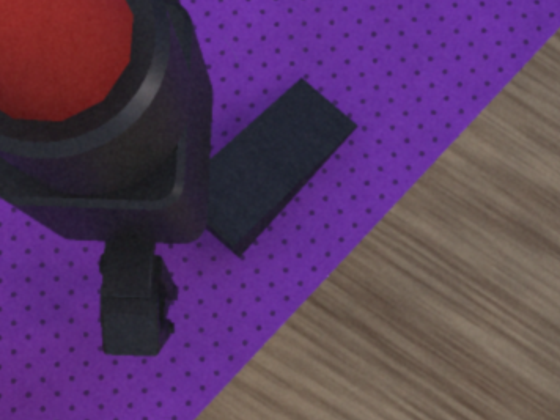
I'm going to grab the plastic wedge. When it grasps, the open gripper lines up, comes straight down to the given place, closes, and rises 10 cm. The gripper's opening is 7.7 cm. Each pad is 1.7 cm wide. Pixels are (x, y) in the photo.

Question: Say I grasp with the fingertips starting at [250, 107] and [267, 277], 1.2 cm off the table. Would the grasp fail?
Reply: Yes.
